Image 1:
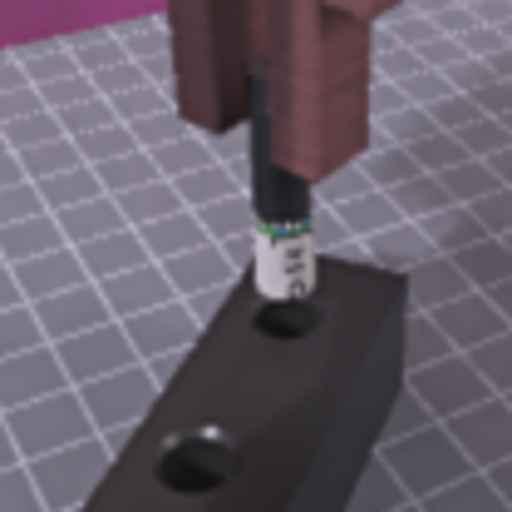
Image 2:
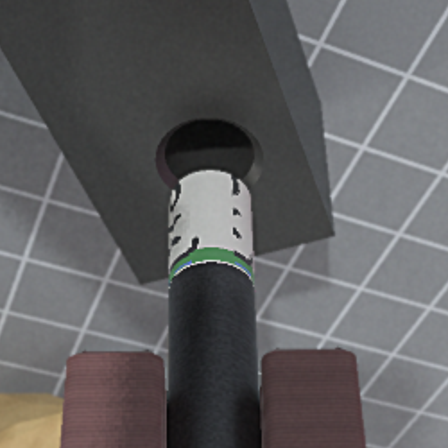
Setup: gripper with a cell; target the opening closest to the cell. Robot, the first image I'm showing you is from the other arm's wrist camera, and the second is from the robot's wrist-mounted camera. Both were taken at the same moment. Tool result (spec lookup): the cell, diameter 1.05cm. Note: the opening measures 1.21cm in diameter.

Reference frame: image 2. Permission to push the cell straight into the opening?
Yes. It's lined up and straight, so guide it straight in.
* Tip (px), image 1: x=285, y=282
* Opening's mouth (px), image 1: x=286, y=313
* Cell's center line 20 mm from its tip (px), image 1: x=282, y=191
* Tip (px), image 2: x=210, y=199
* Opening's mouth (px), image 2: x=209, y=161
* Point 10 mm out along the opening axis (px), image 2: x=210, y=213
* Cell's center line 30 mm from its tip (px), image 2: x=213, y=380
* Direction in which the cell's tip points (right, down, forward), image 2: [-0.05, -0.82, 0.58]
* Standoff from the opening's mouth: 7 mm
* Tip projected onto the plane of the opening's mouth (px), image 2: x=209, y=161
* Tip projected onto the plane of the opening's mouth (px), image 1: x=286, y=313
